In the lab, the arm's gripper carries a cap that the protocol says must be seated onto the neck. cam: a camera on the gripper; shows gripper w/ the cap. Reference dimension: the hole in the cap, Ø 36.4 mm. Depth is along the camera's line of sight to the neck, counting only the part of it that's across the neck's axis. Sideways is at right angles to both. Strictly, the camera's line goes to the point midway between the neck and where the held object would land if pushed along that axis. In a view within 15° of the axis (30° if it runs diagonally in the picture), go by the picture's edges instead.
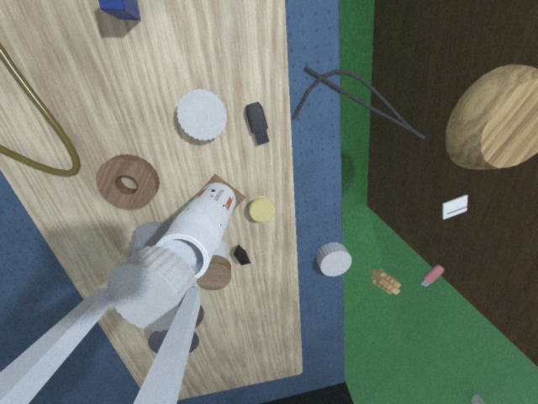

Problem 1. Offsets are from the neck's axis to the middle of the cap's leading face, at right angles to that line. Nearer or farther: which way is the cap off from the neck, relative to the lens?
Farther

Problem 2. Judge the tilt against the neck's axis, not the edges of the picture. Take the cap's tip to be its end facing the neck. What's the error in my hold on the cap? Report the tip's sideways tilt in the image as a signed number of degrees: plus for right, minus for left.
10°

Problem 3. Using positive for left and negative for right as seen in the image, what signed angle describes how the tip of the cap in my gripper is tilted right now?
-10°

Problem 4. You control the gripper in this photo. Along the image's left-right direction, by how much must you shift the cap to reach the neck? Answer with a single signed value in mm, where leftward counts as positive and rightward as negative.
-2.4 mm

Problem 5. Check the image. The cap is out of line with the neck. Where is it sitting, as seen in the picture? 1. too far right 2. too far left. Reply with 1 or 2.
2

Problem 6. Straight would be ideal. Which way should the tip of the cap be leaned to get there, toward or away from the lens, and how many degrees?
Away from the lens, 7°

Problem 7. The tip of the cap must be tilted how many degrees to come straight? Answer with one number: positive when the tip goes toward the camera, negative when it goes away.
-7°

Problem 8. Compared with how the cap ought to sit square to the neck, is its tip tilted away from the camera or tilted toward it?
Toward it
